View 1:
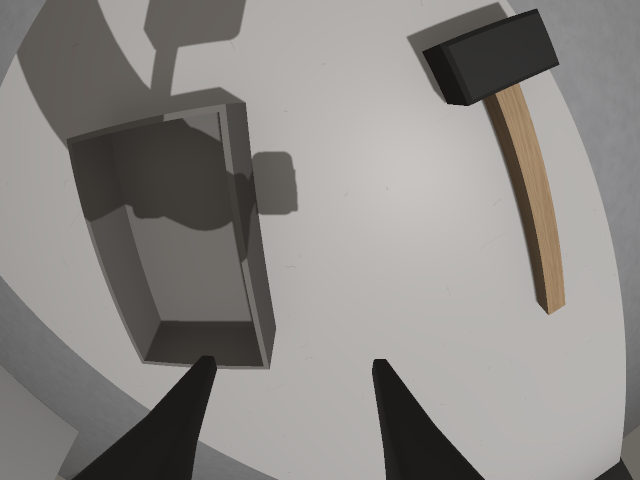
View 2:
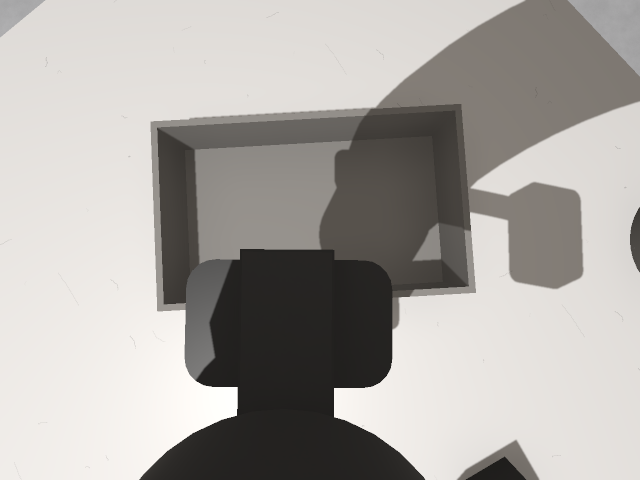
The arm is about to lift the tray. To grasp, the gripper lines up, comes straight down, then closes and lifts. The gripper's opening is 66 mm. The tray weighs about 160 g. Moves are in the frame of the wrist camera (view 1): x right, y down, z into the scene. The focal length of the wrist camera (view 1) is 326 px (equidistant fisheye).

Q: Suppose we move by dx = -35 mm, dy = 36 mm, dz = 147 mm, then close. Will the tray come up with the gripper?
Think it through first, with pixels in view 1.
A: Open fingertips: (231, 339) and (305, 341)
Their height above the table: 13 mm
Way in: a finger hits the tray at (217, 368).
Answer: No.
